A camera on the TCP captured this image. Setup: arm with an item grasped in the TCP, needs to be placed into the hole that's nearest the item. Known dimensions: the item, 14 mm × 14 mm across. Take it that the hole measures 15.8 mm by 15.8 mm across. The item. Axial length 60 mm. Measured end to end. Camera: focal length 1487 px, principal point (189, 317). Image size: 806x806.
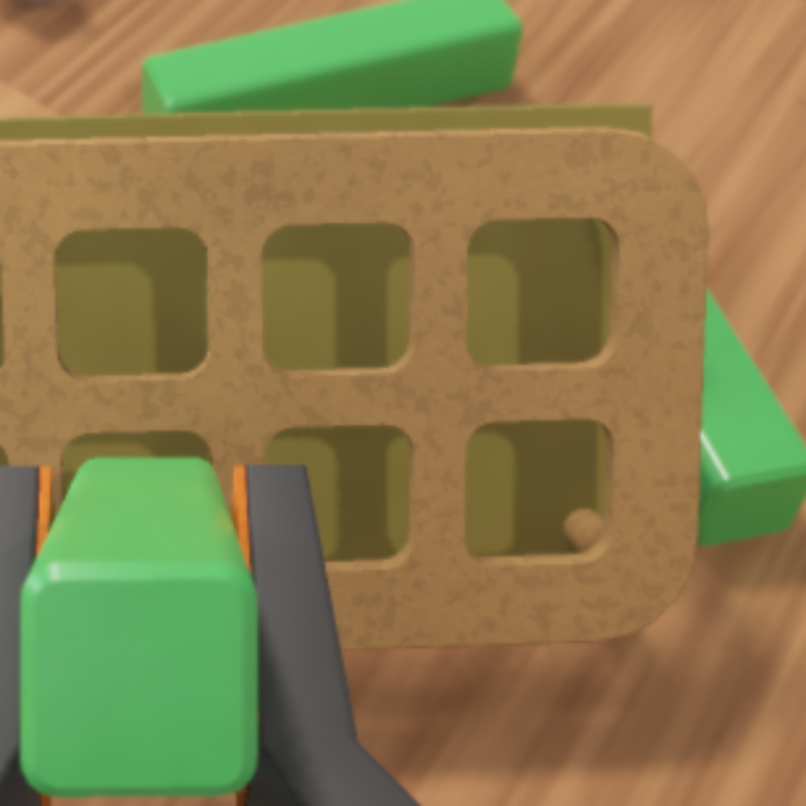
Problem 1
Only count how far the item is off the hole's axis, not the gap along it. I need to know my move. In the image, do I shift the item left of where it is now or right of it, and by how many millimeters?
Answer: Left of it, 1 mm
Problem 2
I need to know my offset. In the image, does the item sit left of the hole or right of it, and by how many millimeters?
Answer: Right of it, 1 mm
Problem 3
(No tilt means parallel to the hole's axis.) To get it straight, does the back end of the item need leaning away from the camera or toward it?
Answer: Away from the camera
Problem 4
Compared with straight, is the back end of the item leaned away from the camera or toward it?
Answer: Toward the camera
